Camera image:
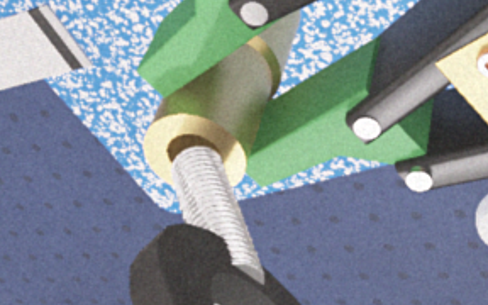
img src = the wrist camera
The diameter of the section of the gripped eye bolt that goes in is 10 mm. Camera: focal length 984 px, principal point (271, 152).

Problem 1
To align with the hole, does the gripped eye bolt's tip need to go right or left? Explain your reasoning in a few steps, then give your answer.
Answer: Leading end at (196, 167), hole at (194, 155)
Gap along the axis ≈ 2.1 mm
Pushed straight in, it lands at (199, 160)
Its miss has a component of 7.0 px right
Scale that way ≈ 5.41 px/mm
Offset = 7.0 / 5.41 = 1.3 mm
So: left
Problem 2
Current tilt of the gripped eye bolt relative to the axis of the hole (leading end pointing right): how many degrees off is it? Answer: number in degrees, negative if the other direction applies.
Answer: -20
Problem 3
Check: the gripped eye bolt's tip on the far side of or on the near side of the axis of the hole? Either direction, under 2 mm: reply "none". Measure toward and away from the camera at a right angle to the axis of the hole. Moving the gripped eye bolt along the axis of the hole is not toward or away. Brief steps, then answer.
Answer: Leading end at (196, 167), hole at (194, 155)
Gap along the axis ≈ 2.1 mm
Pushed straight in, it lands at (199, 160)
Its miss has a component of 2.2 px to the far side
Scale that way ≈ 3.84 px/mm
Offset = 2.2 / 3.84 = 0.6 mm
So: none
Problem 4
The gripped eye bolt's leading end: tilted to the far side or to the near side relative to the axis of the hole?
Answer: far side
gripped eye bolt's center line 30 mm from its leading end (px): (229, 269)
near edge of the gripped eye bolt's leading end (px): (202, 145)
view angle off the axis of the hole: 45 degrees
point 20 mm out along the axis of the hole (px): (164, 232)
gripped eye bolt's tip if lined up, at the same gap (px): (191, 163)
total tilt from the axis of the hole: 26 degrees
